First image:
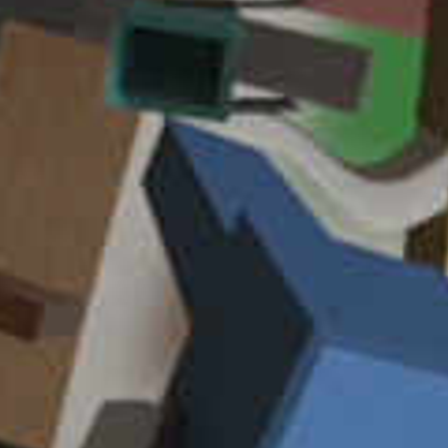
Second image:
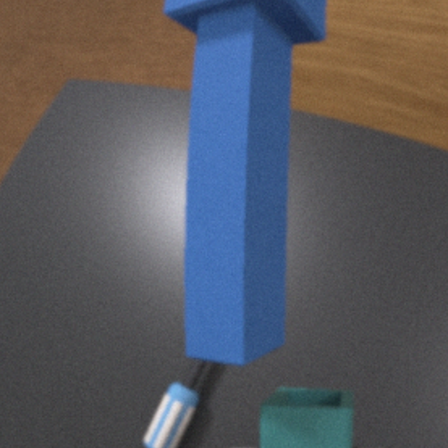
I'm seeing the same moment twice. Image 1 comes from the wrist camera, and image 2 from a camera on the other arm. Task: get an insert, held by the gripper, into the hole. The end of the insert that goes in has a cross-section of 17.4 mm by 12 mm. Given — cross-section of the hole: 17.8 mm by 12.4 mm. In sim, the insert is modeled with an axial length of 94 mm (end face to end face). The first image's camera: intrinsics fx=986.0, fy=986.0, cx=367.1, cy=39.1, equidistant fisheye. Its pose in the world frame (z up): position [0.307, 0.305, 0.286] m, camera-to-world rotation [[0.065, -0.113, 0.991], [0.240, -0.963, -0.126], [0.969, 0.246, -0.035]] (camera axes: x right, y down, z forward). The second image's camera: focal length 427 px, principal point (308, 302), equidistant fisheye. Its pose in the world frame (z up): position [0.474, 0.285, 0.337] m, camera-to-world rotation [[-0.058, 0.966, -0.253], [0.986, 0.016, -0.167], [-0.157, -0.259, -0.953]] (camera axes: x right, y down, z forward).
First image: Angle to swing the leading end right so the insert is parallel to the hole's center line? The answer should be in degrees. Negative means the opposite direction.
+10
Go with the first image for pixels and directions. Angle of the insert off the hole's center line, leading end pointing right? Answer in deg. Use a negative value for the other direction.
-10
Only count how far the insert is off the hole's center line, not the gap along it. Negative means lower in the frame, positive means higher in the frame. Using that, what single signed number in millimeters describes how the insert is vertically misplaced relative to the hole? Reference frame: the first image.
-14.8 mm
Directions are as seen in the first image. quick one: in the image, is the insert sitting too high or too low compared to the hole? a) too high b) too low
b
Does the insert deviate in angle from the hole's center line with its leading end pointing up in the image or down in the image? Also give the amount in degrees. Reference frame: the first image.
1° up
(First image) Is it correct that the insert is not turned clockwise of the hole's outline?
No
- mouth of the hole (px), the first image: (171, 66)
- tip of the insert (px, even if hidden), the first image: (200, 164)
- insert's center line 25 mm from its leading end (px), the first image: (228, 214)
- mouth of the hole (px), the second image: (311, 397)
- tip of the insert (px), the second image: (238, 352)
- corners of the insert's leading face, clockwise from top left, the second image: (190, 358), (234, 340), (281, 346), (242, 366)
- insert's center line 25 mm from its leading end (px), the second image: (238, 221)
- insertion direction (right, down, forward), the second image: [-0.02, 1.00, -0.05]
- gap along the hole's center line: 0.94 cm
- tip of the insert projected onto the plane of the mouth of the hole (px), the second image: (237, 400)
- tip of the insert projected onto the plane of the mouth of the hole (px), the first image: (202, 148)
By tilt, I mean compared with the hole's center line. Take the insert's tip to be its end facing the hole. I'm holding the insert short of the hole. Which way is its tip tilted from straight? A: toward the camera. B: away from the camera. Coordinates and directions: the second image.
B
